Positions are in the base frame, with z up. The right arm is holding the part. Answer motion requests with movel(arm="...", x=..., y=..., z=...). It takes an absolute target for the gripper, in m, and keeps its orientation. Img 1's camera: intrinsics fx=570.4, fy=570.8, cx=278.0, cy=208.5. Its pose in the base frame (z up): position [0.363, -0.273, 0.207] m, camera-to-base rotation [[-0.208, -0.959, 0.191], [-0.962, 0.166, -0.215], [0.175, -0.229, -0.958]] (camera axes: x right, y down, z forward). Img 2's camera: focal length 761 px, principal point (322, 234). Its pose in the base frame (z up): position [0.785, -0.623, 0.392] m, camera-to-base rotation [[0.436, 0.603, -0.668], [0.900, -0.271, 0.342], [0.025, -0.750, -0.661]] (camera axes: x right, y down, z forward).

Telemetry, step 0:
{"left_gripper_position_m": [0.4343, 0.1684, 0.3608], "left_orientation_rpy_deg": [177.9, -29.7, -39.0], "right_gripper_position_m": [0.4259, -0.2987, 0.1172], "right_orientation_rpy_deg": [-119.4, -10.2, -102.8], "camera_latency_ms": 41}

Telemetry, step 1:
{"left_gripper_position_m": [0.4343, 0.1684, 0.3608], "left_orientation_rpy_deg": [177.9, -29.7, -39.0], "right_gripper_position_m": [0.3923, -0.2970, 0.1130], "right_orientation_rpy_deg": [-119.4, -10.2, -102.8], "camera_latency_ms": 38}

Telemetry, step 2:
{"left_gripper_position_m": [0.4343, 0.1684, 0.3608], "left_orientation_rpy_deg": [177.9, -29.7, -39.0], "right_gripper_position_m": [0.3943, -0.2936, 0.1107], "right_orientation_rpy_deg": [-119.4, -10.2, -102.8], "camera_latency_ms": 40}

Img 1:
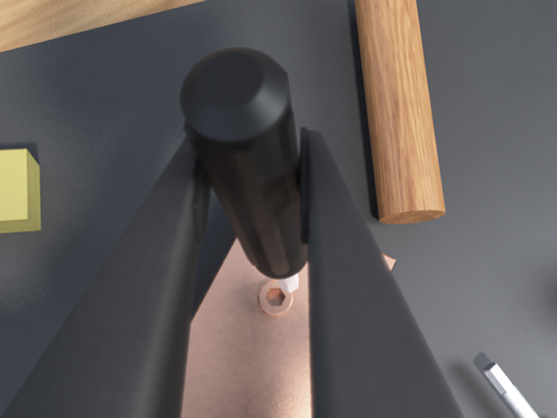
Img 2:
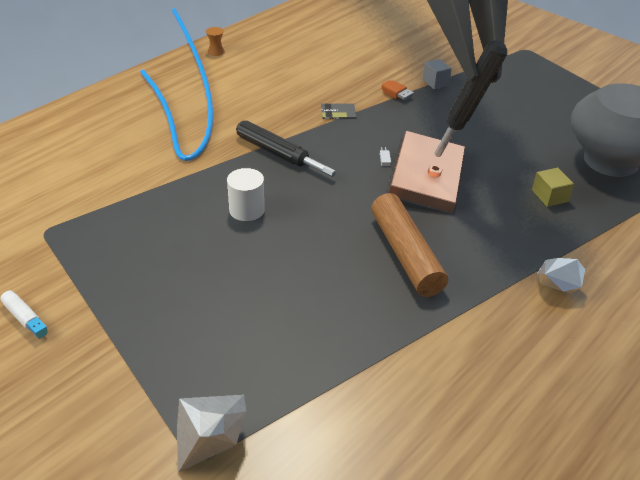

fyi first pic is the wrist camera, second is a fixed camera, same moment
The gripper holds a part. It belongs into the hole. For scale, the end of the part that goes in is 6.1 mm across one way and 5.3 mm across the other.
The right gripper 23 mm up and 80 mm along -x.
movel(arm="right", x=0.3143, y=-0.2936, z=0.1337)
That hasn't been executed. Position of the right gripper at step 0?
[0.4259, -0.2987, 0.1172]
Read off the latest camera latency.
40 ms
